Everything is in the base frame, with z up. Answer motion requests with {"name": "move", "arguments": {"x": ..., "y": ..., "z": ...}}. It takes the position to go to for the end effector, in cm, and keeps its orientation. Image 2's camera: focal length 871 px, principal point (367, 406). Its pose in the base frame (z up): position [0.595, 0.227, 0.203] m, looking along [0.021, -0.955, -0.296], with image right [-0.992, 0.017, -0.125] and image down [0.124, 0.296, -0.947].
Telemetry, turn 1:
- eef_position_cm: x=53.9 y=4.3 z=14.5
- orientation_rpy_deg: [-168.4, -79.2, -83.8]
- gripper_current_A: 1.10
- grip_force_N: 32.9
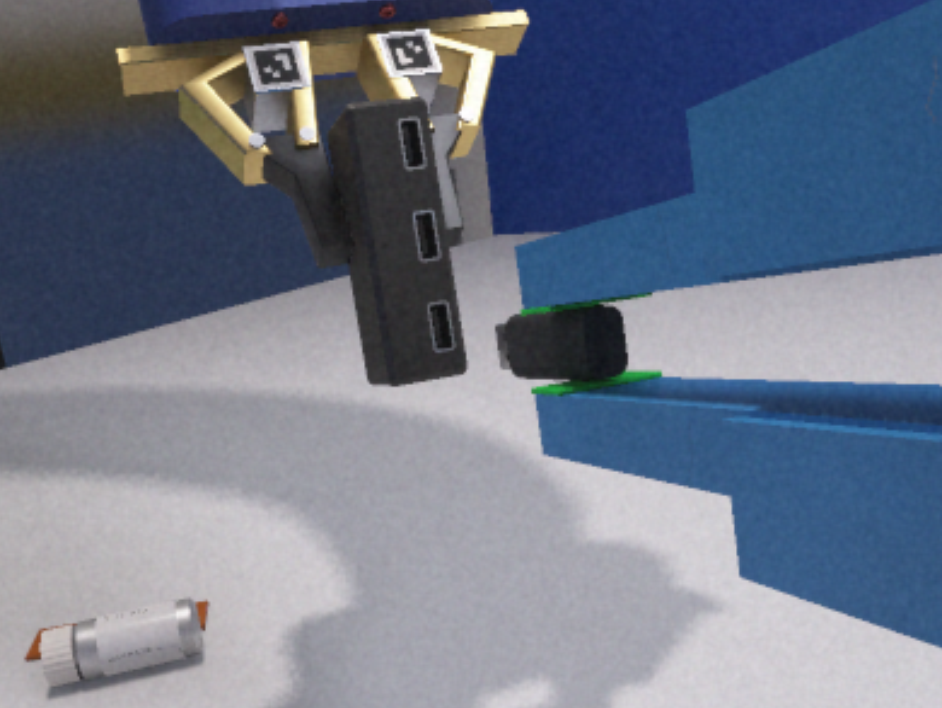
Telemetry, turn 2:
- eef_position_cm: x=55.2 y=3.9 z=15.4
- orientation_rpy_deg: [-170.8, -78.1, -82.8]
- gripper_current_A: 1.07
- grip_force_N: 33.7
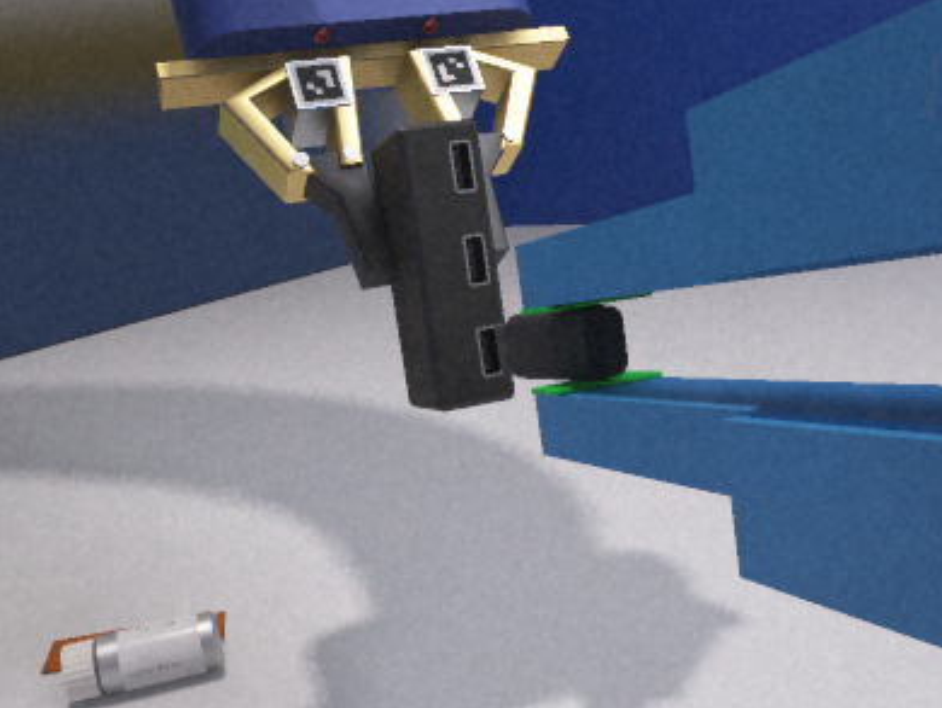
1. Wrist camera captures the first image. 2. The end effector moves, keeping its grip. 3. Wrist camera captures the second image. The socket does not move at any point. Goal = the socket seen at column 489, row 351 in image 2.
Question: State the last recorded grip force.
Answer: 33.7 N
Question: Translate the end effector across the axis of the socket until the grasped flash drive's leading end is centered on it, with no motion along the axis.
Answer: {"name": "move", "arguments": {"x": 55.3, "y": 3.9, "z": 15.3}}
